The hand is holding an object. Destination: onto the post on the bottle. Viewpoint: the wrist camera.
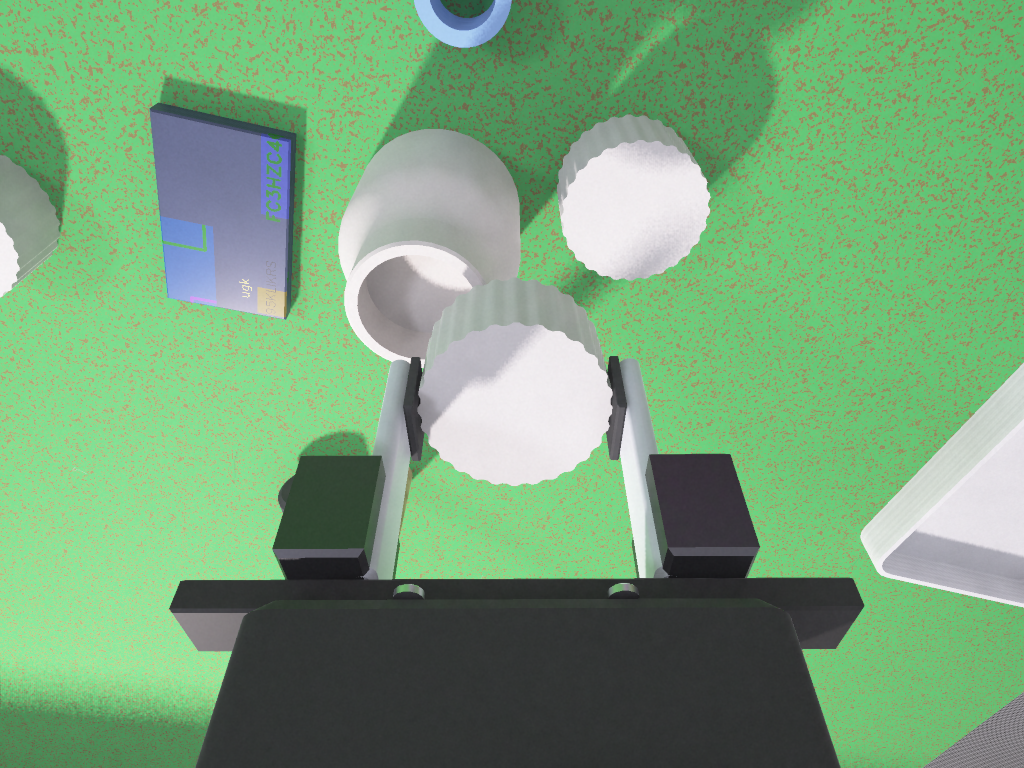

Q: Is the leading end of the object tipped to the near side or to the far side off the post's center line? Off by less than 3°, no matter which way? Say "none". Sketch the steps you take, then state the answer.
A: Leading end at (514, 358)
20 mm back along its center line: (515, 401)
If it were straight, that would be at (514, 409)
The difference has a component of 7.3 px to the near side
At about 3.43 px/mm, that's 7.3 / 3.43 = 2.1 mm
Its tail end leans asin(2.1 / 20) = 6° that way, so its leading end points to the far side
So: far side

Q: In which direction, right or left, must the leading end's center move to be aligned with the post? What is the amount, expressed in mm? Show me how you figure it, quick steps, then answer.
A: Leading end at (514, 358), post at (418, 310)
Gap along the axis ≈ 9.2 mm
Pushed straight on, it lands at (513, 337)
Its miss has a component of 97.7 px right
Scale that way ≈ 3.89 px/mm
Offset = 97.7 / 3.89 = 25.1 mm
So: 25.1 mm left

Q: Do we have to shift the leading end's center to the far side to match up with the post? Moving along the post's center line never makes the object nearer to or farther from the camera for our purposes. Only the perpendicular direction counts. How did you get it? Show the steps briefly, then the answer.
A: Leading end at (514, 358), post at (418, 310)
Gap along the axis ≈ 9.2 mm
Pushed straight on, it lands at (513, 337)
Its miss has a component of 17.4 px to the far side
Scale that way ≈ 3.27 px/mm
Offset = 17.4 / 3.27 = 5.3 mm
So: no

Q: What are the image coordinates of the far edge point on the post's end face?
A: (415, 366)

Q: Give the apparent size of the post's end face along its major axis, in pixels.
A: 144

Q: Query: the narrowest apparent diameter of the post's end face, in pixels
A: 120

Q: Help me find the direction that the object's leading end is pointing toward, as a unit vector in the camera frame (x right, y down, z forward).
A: [-0.01, -0.52, 0.85]

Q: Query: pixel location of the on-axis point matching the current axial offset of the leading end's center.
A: (414, 329)
